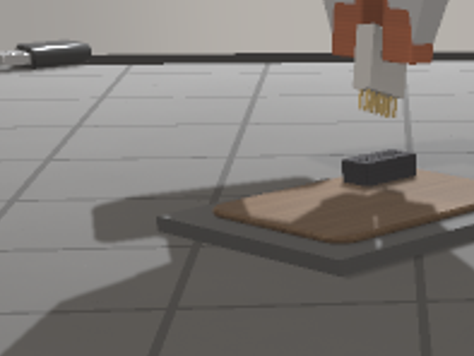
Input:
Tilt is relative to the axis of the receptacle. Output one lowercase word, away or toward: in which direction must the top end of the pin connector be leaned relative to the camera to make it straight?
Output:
toward
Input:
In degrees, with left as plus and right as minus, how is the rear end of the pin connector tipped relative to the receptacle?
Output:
-7°
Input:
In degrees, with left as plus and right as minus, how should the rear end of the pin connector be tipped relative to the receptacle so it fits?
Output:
+7°
